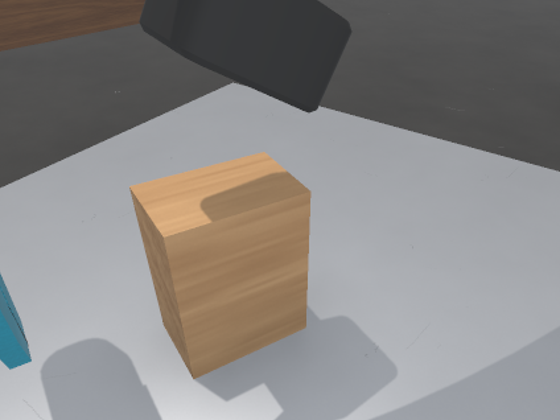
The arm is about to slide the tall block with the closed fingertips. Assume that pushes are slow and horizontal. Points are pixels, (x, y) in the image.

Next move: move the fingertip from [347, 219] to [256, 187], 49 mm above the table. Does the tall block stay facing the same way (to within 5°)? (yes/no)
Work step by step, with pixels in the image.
In the image, it goes mostly left.
The center of mass is at [228, 266]. Projected to the push's height, it's at [224, 227].
The push's line passes above the center of mass.
Pushing left, above the center of mass, turns it counterclockwise.
Answer: no
